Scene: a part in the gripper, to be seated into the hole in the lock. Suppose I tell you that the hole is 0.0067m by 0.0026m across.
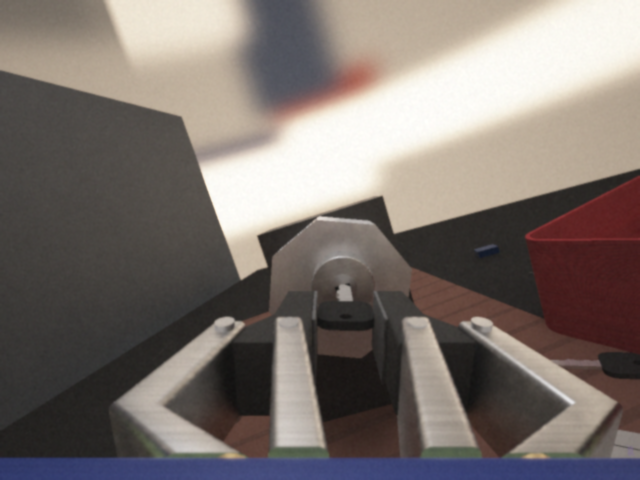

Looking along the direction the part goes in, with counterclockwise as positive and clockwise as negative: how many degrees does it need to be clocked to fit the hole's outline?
18°
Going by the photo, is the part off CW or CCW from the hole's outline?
It's off 18° CW.
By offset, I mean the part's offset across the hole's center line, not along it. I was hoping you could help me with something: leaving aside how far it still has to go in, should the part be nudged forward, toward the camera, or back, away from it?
back
